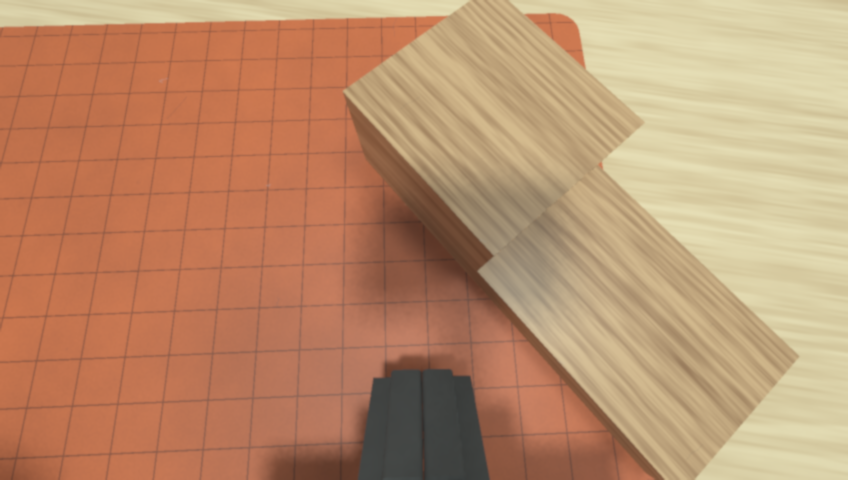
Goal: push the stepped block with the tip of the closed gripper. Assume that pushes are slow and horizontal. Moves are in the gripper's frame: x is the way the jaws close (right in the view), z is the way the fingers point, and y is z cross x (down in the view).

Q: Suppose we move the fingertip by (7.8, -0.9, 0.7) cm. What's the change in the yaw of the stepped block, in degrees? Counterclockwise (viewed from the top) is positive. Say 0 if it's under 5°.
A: 24

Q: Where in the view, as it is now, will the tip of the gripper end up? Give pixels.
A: (656, 350)

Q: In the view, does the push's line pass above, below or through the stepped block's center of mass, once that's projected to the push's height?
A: Below it
